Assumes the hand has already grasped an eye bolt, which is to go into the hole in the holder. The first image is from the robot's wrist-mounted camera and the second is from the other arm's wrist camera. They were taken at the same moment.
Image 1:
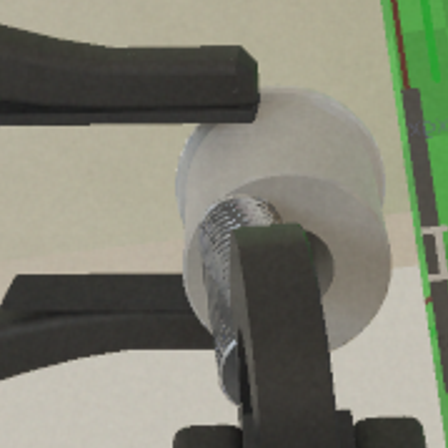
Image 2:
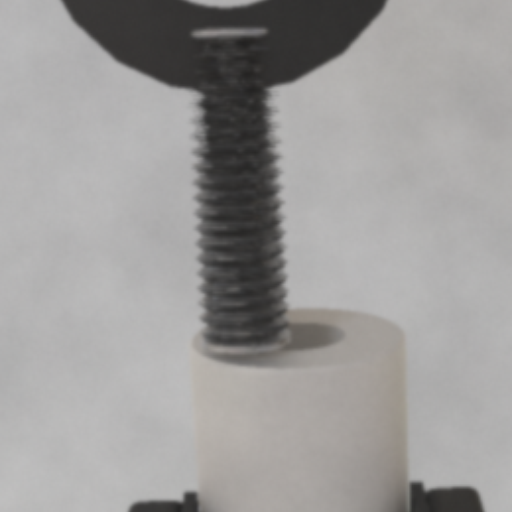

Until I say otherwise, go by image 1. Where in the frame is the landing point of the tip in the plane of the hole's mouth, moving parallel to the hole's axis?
[240, 228]
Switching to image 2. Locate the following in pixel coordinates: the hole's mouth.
[297, 336]
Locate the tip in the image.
[246, 344]
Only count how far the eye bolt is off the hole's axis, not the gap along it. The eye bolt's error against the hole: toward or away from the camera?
Toward
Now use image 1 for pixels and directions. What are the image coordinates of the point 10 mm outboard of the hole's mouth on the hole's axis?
[290, 309]
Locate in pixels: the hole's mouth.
[287, 269]
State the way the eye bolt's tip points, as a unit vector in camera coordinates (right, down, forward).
[-0.12, -0.38, 0.92]
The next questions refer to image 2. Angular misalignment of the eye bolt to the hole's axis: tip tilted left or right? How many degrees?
Left, 0.2 deg
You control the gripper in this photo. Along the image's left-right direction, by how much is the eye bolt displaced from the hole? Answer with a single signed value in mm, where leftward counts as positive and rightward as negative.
+5.7 mm
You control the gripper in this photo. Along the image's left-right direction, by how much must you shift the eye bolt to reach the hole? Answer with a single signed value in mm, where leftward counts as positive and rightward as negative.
-5.7 mm
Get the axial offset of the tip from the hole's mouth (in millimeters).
0.8 mm
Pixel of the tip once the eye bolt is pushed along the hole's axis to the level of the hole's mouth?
[246, 351]
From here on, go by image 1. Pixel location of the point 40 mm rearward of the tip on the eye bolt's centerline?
[276, 409]
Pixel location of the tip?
[240, 231]
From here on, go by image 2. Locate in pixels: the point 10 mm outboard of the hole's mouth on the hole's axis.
[293, 248]
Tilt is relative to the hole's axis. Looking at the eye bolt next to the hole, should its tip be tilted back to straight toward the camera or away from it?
Its tip should be tilted back away from the camera.
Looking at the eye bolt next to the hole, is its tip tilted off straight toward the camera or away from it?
Its tip is tilted off toward the camera.
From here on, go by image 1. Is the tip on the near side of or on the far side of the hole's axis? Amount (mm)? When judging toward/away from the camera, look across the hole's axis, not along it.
Near side, 5.6 mm
